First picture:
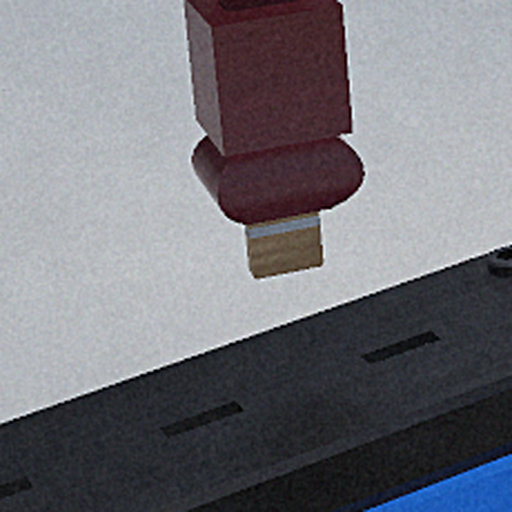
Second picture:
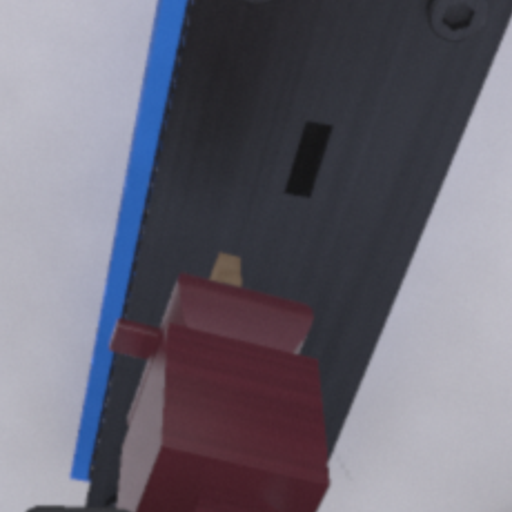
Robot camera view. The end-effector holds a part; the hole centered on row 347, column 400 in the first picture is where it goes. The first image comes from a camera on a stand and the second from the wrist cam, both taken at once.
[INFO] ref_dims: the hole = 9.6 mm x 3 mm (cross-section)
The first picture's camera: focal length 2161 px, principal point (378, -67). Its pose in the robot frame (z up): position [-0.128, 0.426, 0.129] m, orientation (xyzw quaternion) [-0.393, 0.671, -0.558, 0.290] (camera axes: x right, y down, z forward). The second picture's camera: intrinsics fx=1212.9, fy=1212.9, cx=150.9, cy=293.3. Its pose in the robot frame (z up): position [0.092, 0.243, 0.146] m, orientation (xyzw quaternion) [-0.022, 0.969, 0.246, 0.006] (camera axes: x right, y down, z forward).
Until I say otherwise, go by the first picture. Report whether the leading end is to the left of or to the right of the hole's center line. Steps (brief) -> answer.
Leading end at (286, 269), hole at (400, 347)
Gap along the axis ≈ 11.1 mm
Pushed straight in, it lands at (302, 350)
Its miss has a component of 97.8 px to the left
Scale that way ≈ 8.21 px/mm
Offset = 97.8 / 8.21 = 11.9 mm
Answer: left
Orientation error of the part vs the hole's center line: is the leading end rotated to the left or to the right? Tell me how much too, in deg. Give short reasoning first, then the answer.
Leading end at (286, 269)
30 mm back along its center line: (264, 34)
If it were straight, that would be at (243, 40)
The difference has a component of 22.1 px to the right
At about 8.55 px/mm, that's 22.1 / 8.55 = 2.6 mm
Its rear end leans asin(2.6 / 30) = 5° that way, so its leading end points to the left
Answer: left, 5°
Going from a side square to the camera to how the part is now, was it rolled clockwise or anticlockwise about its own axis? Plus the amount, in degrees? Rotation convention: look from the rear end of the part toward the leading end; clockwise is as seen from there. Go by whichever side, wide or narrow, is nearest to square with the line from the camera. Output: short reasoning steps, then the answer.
Across its leading end, its midline runs from (253, 276) to (319, 263)
Square to the camera, that would run from (252, 273) to (321, 266)
So it's rolled about 14° anticlockwise
Answer: anticlockwise, 14°
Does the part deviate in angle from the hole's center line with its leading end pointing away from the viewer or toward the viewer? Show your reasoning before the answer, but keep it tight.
Leading end at (286, 269)
30 mm back along its center line: (264, 34)
If it were straight, that would be at (243, 40)
The difference has a component of 2.3 px away from the viewer
At about 2.83 px/mm, that's 2.3 / 2.83 = 0.8 mm
Its rear end leans asin(0.8 / 30) = 2° that way, so its leading end points toward the viewer
Answer: toward
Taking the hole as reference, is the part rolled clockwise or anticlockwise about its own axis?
clockwise
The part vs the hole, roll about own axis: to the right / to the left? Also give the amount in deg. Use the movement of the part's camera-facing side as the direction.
left, 6°
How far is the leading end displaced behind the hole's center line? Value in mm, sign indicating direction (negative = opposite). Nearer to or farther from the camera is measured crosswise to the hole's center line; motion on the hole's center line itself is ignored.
4.0
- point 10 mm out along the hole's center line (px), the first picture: (387, 273)
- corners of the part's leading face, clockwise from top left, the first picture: (251, 273), (317, 259), (322, 266), (255, 279)
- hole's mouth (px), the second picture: (308, 160)
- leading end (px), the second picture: (217, 286)
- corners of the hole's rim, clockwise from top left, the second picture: (305, 120), (333, 125), (310, 198), (283, 193)
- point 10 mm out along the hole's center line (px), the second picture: (311, 217)
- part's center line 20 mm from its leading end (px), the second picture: (217, 414)
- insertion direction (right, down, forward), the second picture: [0.06, -0.66, 0.75]
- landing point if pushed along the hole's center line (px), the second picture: (219, 221)
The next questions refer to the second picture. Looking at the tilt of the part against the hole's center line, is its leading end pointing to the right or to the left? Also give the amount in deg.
left, 1°
